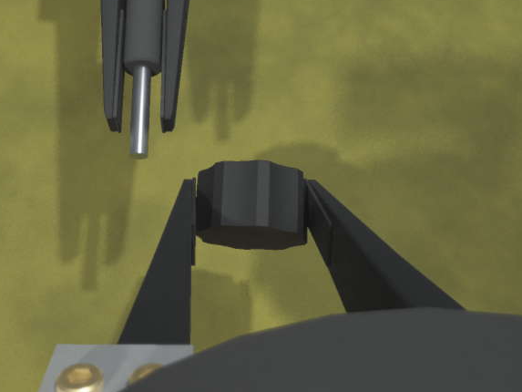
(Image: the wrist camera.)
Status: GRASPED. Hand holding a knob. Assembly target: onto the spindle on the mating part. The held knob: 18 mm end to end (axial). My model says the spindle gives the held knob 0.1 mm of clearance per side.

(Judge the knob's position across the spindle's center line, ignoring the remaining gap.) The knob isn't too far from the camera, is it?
Yes, it is.

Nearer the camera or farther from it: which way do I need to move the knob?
Nearer the camera.

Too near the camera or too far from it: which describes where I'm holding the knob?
Too far from it.

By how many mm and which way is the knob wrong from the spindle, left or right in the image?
31.8 mm right

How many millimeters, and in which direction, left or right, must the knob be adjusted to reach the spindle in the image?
31.8 mm, left

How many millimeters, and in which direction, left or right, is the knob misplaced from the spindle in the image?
31.8 mm, right

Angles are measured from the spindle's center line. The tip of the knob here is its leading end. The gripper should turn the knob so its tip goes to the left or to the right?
So the tip goes to the left.
